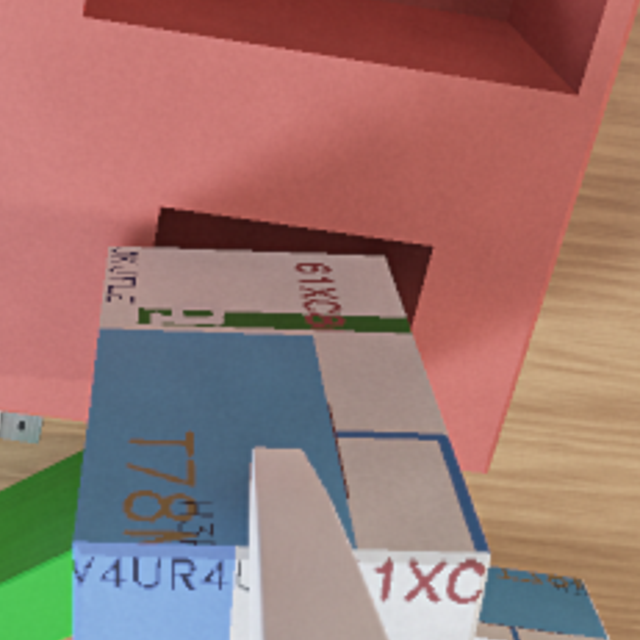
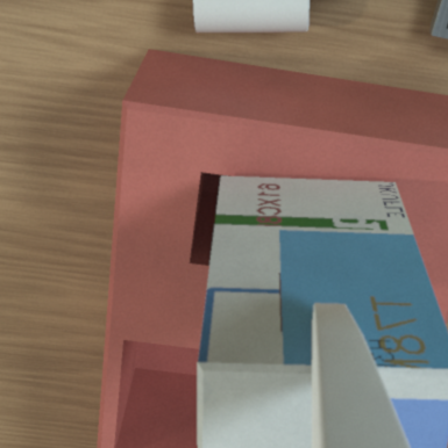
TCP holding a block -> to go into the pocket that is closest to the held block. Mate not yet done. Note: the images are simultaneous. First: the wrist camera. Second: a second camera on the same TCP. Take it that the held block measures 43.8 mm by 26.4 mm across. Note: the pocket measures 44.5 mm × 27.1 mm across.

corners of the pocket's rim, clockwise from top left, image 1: [159, 206], [433, 246], [394, 389], [136, 355]
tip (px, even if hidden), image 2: [305, 223]
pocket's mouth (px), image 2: [279, 230]
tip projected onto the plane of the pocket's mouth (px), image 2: [304, 220]
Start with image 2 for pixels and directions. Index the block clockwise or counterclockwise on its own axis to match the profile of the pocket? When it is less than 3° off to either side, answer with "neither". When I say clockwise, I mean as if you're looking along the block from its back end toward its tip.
clockwise
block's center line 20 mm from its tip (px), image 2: [308, 262]
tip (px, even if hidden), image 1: [241, 322]
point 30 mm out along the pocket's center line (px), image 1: [297, 395]
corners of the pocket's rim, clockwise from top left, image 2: [200, 171], [373, 196], [351, 284], [189, 263]
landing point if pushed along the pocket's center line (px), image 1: [241, 317]
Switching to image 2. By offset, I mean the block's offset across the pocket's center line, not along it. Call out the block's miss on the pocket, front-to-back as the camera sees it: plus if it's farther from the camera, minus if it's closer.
-2.4 mm
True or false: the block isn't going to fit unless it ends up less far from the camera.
False
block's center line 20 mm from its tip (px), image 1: [247, 384]
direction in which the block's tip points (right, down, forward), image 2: [-0.02, -0.46, 0.89]
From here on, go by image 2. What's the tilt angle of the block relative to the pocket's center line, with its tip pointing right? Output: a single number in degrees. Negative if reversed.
0
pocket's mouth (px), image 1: [282, 301]
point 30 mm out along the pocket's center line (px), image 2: [281, 291]
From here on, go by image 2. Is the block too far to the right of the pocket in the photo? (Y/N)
Y
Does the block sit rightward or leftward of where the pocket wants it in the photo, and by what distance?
Rightward, 6.8 mm
